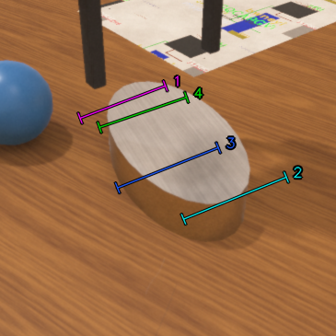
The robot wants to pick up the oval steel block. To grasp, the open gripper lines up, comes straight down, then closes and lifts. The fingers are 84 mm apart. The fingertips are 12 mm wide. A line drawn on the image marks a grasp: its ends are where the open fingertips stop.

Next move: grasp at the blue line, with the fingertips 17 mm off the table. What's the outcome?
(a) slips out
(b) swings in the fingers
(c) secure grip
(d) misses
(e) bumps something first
e
